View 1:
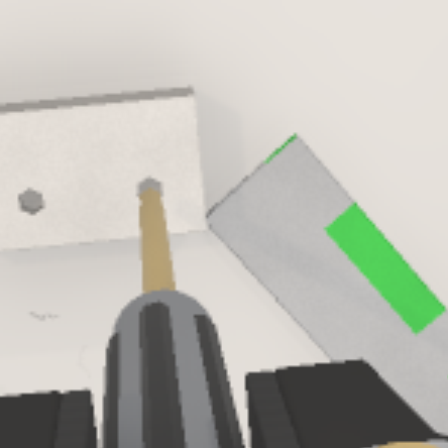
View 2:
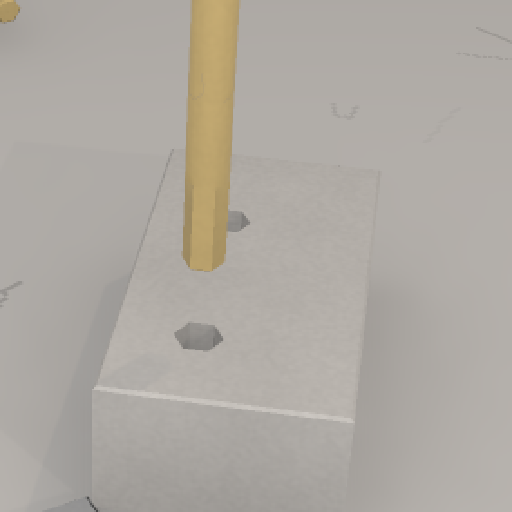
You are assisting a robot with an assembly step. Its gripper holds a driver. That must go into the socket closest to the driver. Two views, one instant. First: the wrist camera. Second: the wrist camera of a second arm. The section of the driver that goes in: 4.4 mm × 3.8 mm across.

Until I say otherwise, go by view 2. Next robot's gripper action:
It's lined up and straight, so push it straight in.
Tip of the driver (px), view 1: [150, 199]
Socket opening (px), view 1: [149, 190]
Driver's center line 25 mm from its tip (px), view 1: [153, 229]
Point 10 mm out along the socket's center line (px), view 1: [150, 200]
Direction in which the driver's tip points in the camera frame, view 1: [-0.07, -0.35, 0.94]
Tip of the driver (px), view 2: [203, 261]
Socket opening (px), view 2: [198, 336]
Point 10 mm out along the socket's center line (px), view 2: [202, 257]
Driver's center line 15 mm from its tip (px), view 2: [209, 132]
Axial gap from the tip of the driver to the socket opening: 9.5 mm
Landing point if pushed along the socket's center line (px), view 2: [200, 336]
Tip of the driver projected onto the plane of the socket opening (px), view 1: [149, 189]

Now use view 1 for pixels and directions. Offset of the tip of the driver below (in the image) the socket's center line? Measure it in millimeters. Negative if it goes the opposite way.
-0.1
